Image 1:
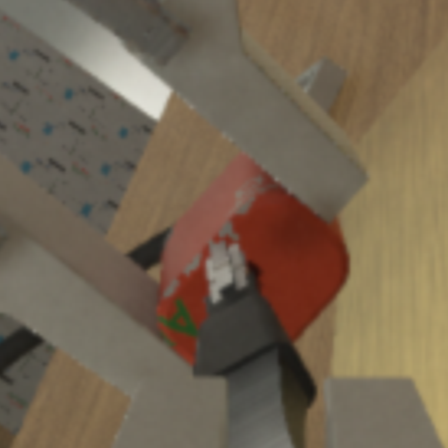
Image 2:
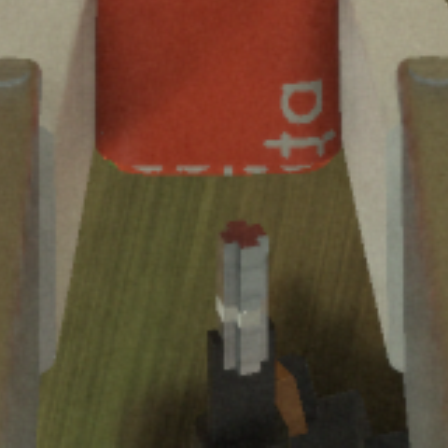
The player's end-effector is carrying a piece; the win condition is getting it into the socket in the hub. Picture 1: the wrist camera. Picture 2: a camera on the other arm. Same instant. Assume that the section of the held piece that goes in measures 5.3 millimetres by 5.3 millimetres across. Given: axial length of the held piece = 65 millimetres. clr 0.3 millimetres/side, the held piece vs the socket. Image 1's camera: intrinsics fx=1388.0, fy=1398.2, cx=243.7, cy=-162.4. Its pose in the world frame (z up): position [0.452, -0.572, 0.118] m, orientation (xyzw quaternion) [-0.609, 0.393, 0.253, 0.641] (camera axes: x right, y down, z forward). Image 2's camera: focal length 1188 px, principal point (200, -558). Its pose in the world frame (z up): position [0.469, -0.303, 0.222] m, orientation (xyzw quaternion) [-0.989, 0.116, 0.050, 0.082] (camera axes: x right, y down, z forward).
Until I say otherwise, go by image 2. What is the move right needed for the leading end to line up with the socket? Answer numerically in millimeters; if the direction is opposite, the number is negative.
-2

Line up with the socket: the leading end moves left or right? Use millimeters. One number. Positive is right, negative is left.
-2

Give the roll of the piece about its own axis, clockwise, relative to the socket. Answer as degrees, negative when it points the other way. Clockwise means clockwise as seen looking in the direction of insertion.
20

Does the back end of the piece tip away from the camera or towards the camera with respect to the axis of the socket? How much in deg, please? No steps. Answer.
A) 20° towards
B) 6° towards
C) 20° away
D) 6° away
D

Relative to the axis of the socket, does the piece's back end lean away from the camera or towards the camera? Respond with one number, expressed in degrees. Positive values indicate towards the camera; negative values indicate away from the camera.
-6

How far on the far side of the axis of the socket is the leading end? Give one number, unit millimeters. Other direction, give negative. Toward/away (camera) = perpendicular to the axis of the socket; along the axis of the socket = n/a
-6

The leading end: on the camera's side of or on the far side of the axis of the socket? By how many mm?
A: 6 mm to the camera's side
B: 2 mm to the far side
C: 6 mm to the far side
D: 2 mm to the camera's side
A

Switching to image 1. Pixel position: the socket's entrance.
(244, 280)

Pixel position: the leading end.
(225, 258)

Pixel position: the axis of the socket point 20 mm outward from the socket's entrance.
(249, 333)

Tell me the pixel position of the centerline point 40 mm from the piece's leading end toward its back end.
(255, 405)

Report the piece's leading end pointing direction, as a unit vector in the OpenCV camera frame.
[-0.10, -0.13, 0.99]

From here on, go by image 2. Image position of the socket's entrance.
(223, 150)

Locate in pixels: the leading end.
(242, 233)

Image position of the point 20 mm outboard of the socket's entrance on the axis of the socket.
(224, 335)

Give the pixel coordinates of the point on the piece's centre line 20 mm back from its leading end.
(241, 415)

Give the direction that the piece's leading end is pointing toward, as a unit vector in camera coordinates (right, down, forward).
[0.01, -1.00, 0.04]

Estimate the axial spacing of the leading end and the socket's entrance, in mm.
6 mm

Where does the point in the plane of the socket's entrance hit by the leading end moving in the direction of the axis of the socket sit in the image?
(242, 173)

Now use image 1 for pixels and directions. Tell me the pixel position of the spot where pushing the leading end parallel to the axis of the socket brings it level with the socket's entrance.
(224, 243)

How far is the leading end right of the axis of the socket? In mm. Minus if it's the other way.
-3

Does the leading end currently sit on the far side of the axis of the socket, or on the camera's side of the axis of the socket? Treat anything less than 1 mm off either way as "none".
Camera's side

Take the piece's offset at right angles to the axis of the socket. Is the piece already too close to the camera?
Yes

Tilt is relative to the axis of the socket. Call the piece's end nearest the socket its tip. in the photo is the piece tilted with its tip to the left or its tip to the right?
left
